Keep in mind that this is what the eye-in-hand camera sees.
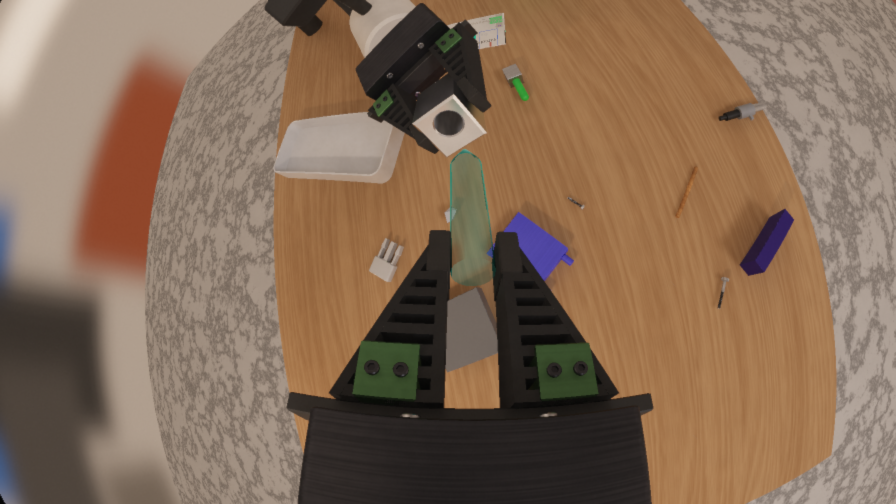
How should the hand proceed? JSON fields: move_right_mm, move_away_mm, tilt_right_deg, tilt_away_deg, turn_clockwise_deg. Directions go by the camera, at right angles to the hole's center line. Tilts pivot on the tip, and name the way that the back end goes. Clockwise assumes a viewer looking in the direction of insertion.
{"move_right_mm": -9.4, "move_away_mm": -4.5, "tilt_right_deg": -1, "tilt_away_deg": 4, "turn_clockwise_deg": 0}

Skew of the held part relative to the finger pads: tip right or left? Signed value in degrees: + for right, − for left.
-1.7
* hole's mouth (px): (448, 124)
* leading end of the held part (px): (464, 152)
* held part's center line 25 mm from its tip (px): (466, 176)
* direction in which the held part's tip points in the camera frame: [-0.01, -0.74, 0.67]
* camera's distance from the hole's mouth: 20.9 cm
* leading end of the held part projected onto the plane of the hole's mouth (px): (463, 129)
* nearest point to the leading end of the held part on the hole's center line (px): (448, 146)
